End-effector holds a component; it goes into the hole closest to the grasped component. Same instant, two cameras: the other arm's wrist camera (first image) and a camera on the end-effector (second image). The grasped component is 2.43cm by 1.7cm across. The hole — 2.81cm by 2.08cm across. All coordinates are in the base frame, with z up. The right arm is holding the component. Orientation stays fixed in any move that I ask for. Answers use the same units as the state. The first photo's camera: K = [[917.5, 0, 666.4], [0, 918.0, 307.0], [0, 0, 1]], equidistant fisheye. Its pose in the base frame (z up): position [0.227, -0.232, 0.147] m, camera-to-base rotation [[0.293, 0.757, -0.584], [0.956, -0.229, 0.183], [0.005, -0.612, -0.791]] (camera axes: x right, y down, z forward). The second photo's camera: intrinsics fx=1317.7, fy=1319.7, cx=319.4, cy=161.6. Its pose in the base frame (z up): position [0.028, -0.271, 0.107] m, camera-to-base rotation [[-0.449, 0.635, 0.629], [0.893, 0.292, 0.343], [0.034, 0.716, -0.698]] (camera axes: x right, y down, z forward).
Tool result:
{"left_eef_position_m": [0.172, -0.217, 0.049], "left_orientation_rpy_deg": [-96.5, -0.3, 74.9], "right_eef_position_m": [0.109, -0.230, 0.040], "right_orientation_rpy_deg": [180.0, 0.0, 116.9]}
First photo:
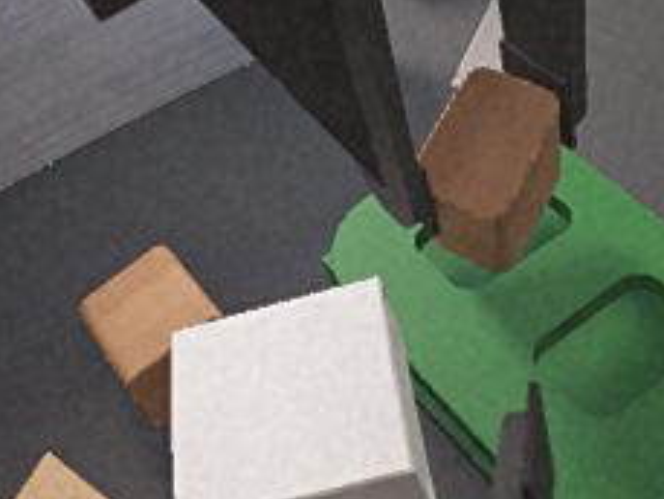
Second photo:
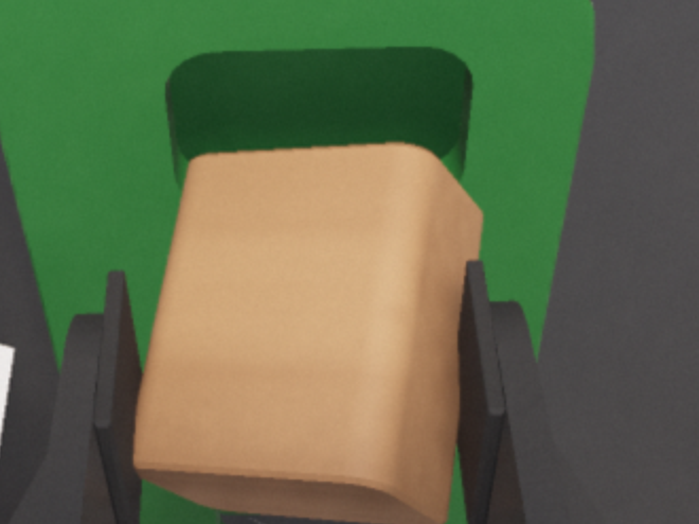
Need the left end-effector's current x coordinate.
0.172
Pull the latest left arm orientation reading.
[-96.5, -0.3, 74.9]
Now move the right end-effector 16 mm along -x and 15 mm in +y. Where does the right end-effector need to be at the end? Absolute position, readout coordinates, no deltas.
[0.093, -0.215, 0.040]
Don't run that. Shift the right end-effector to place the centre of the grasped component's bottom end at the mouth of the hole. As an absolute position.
[0.109, -0.232, 0.034]
